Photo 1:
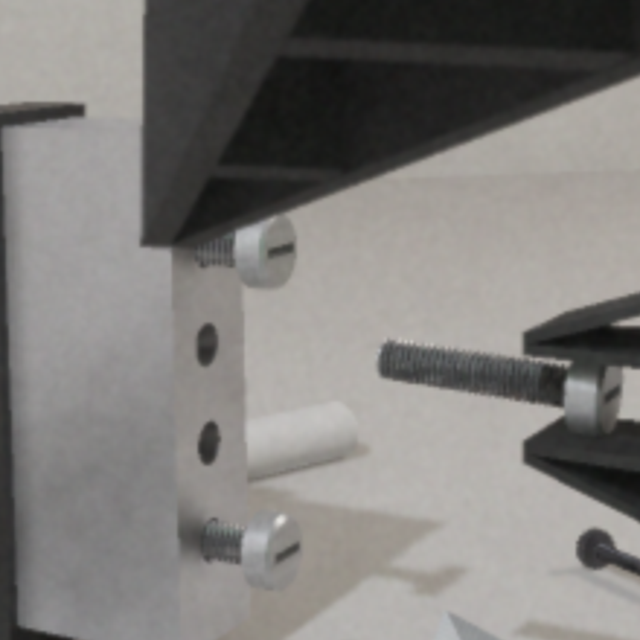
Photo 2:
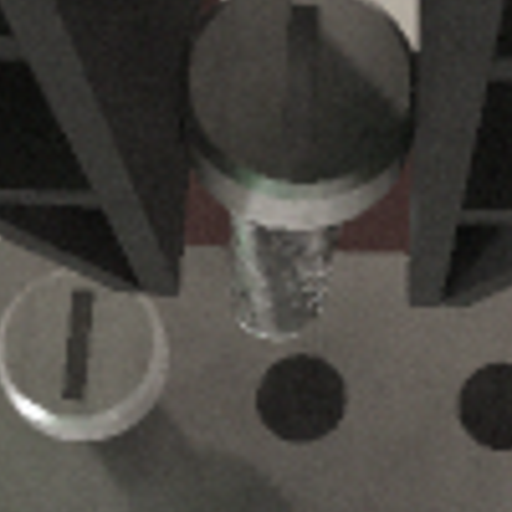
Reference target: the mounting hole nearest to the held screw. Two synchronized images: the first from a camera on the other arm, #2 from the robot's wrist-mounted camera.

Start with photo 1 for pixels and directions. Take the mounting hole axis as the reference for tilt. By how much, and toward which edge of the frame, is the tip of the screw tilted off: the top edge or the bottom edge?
3° toward the top edge
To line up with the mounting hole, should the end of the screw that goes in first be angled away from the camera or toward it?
away
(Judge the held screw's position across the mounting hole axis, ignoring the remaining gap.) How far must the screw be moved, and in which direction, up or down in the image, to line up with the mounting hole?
0.7 mm down
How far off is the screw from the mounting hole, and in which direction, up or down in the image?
0.7 mm up
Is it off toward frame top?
Yes
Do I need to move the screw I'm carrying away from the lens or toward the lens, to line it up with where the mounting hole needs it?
I need to move it away from the lens.
